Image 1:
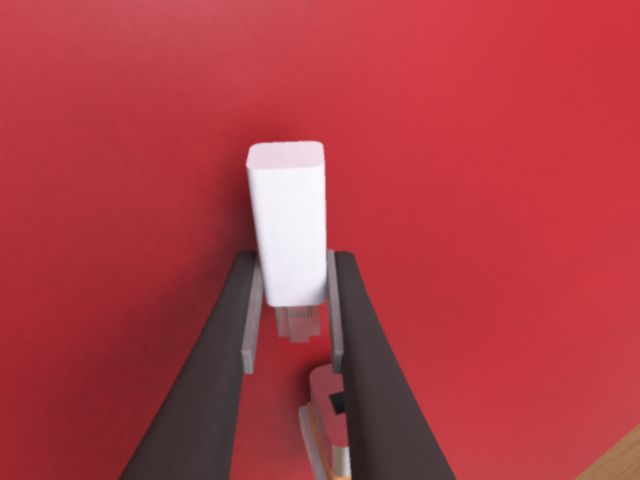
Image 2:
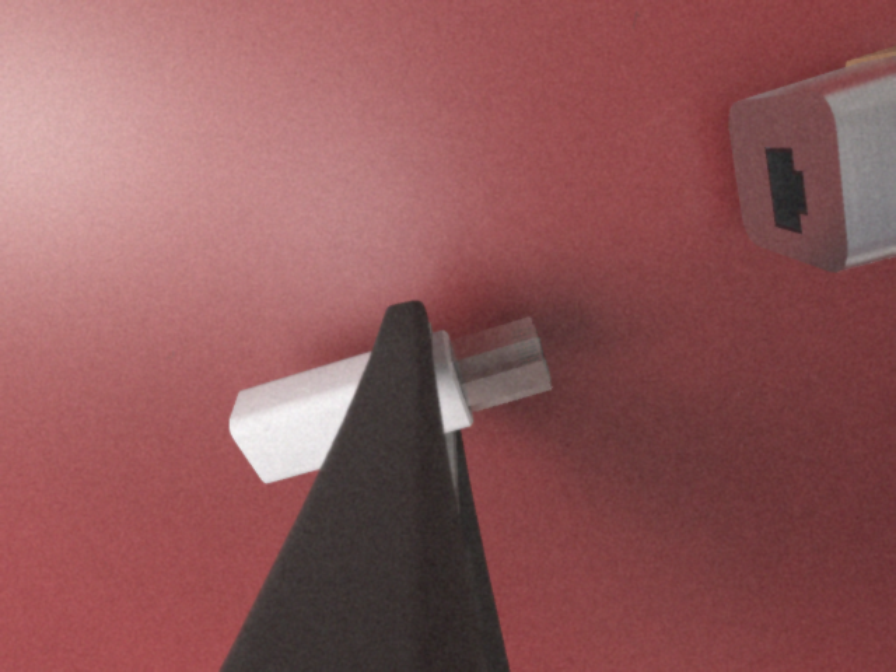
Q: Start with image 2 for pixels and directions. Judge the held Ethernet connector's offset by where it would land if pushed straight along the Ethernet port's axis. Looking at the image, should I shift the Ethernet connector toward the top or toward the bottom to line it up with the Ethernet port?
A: Shift it toward the top of the image.

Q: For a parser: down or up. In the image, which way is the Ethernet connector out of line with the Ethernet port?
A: down

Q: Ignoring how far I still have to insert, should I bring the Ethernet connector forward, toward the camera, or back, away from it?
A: I should bring it forward.

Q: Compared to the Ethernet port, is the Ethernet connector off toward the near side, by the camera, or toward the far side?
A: Toward the far side, 5 mm.

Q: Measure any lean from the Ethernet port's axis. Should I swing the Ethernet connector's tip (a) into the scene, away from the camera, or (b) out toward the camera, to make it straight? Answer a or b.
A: b

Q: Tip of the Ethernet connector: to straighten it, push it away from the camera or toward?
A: Toward
